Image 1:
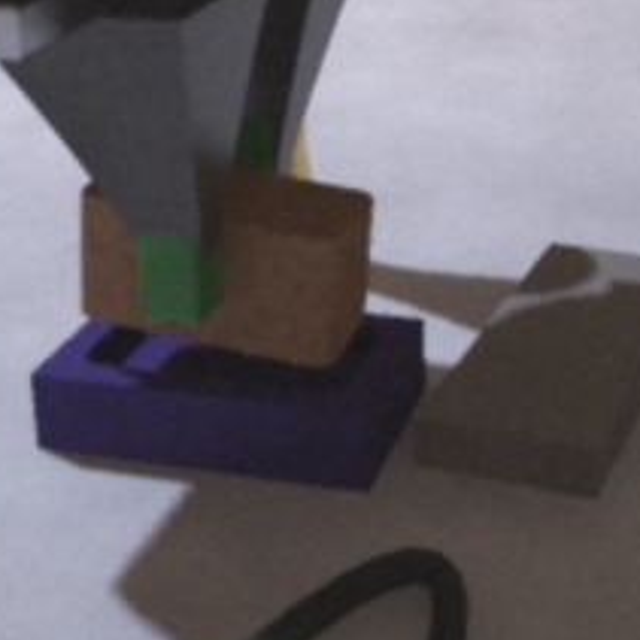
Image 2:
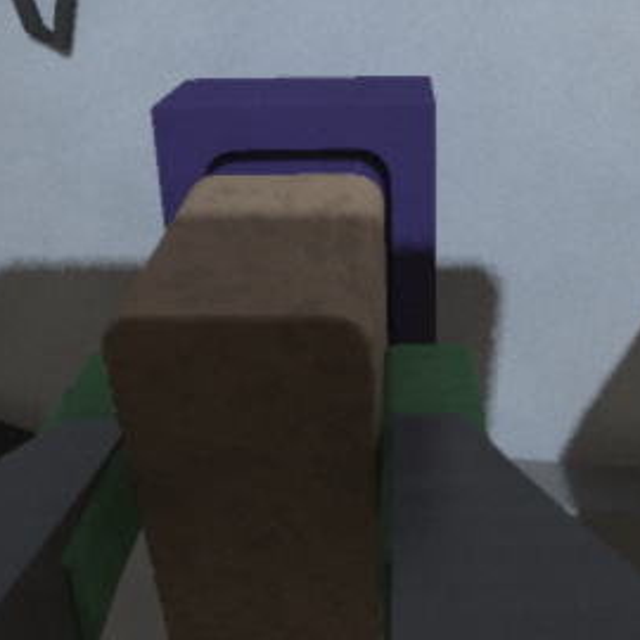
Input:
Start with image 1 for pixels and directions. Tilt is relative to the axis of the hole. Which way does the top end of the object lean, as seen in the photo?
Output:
Right
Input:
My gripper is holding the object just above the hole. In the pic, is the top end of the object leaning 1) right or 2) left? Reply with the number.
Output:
1
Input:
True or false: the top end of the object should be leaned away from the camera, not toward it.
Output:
True
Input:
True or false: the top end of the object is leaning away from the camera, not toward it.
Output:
False
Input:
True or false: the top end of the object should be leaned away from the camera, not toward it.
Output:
True
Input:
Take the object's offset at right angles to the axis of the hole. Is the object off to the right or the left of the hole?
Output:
It's off to the left.
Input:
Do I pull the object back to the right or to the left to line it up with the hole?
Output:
right
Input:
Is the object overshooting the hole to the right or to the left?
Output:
left
